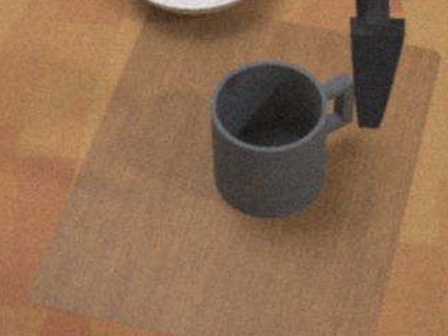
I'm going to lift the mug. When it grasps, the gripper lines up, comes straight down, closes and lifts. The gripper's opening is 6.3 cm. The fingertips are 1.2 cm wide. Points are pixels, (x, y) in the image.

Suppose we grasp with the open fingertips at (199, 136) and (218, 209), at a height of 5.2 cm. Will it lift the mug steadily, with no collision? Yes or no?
No
